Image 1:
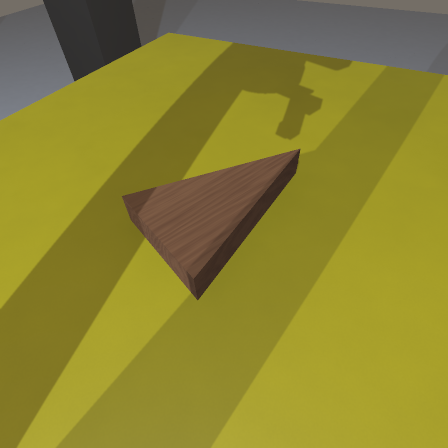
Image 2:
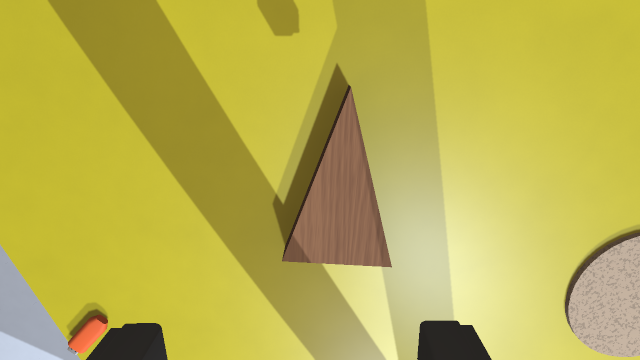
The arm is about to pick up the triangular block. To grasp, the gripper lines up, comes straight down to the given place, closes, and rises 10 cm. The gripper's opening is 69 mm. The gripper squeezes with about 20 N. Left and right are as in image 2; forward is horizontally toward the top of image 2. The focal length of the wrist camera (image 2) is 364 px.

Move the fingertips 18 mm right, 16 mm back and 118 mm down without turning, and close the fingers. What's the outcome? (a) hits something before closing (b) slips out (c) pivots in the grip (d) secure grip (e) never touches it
e

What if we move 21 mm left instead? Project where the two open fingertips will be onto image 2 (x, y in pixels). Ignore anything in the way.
(90, 342) and (342, 340)

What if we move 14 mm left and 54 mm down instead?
(184, 248) and (351, 245)

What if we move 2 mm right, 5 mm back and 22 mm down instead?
(199, 306) and (405, 304)

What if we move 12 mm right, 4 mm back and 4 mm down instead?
(213, 347) and (455, 345)

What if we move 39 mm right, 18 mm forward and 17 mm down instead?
(308, 255) and (538, 253)

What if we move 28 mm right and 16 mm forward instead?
(263, 293) and (530, 290)

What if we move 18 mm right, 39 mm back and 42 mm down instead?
(263, 346) and (429, 345)
